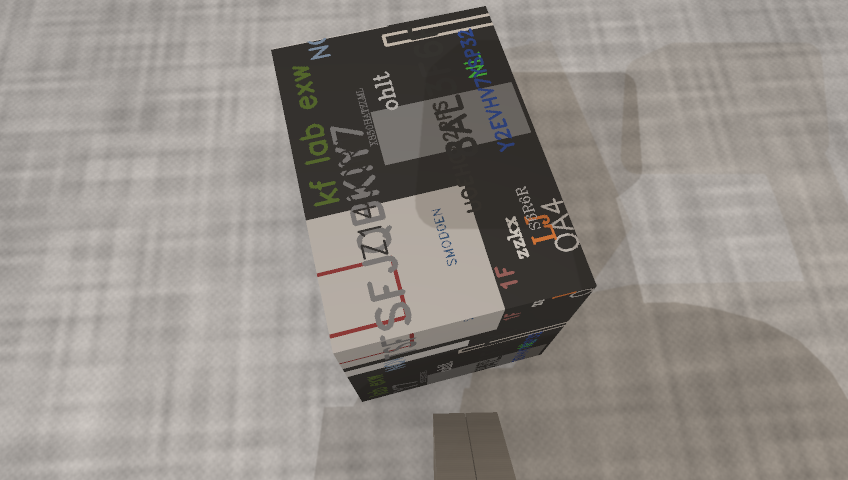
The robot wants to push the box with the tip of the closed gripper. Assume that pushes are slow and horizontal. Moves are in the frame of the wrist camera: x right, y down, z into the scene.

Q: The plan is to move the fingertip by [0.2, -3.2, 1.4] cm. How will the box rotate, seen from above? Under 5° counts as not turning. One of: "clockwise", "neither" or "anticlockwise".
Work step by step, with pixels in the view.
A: The push goes from [464, 446] to [468, 291].
In the view, it goes mostly up.
The center of mass is at [419, 217]. Projected to the push's height, it's at [419, 237].
The push's line passes right of the center of mass.
Pushing up, right of the center of mass, turns it counterclockwise.
Answer: anticlockwise

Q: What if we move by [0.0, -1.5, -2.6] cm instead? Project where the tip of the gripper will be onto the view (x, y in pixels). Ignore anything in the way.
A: [474, 410]
